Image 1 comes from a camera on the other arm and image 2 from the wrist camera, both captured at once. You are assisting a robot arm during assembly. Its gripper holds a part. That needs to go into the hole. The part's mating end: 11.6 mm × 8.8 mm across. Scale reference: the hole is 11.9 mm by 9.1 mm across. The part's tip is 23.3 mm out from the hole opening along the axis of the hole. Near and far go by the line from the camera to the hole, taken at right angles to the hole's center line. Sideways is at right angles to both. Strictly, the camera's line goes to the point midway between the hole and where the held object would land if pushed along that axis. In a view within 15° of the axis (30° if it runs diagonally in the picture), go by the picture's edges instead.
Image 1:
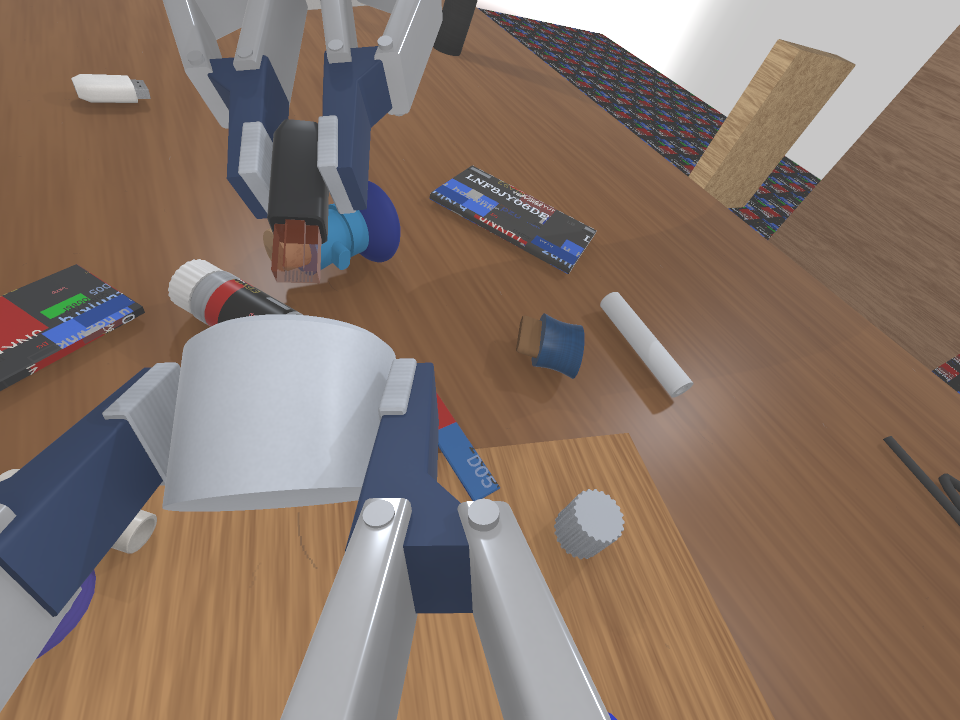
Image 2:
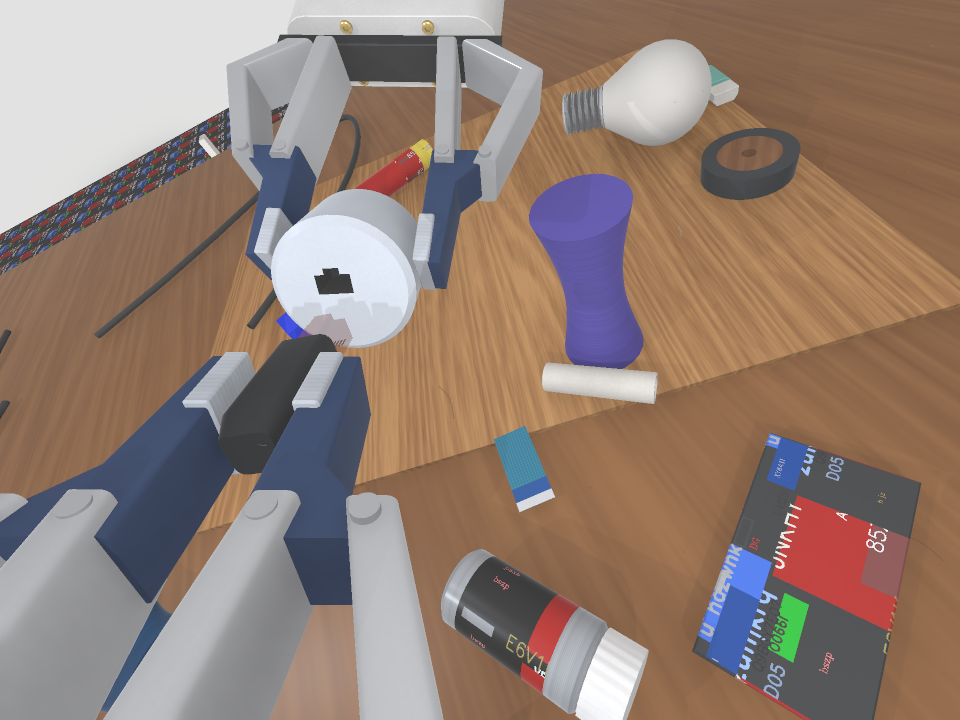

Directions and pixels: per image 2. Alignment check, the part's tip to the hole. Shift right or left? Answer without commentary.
left

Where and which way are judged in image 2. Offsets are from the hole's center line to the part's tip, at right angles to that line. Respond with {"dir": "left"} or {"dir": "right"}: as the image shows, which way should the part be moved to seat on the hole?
{"dir": "left"}

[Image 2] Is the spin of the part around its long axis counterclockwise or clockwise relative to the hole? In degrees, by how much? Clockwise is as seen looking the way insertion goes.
counterclockwise, 9 deg

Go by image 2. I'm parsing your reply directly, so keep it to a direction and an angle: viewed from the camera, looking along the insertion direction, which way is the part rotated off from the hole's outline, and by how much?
counterclockwise 9°

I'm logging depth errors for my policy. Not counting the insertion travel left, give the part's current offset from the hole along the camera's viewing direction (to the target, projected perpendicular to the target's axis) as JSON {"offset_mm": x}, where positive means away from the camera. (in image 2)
{"offset_mm": 0.6}

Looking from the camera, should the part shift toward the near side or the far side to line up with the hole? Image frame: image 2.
Near side

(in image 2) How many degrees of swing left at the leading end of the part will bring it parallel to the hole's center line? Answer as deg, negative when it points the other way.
1

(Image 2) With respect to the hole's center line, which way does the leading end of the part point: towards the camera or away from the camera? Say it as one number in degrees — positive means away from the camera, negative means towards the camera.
0
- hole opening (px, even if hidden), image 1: (305, 348)
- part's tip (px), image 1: (296, 277)
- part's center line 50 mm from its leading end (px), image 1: (303, 135)
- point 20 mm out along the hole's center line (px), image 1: (307, 278)
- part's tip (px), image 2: (330, 330)
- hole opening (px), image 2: (334, 284)
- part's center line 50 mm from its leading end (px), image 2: (253, 452)
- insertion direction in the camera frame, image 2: [0.01, -0.55, 0.83]
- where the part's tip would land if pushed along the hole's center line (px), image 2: (350, 296)
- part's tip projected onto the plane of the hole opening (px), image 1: (292, 356)
